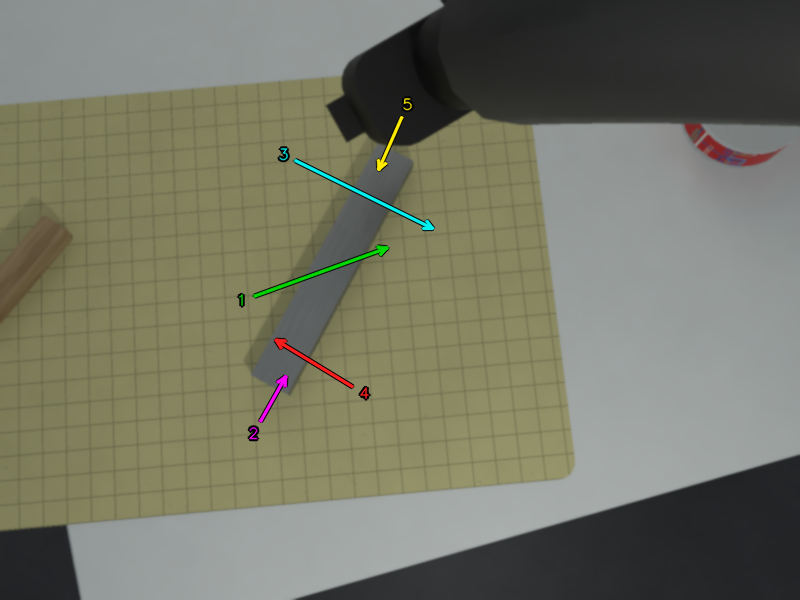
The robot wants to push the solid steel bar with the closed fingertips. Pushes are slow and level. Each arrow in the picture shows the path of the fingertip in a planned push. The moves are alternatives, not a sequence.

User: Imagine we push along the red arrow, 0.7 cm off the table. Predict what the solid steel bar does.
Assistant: It slides, and turns clockwise by about 15° (seen from above).

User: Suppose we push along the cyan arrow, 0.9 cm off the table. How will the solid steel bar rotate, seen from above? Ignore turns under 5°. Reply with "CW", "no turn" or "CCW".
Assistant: CW
